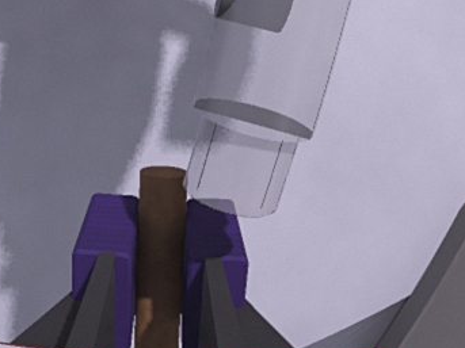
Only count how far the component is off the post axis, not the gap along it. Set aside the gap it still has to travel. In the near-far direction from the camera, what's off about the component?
It's too near the camera.

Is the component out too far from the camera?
No

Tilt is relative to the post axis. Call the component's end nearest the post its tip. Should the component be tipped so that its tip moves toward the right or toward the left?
Its tip should move toward the right.

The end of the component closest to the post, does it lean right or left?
It leans left.

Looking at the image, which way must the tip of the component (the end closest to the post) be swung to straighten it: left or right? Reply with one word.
right

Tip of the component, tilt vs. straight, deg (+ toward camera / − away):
-6°

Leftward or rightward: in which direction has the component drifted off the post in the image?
Rightward
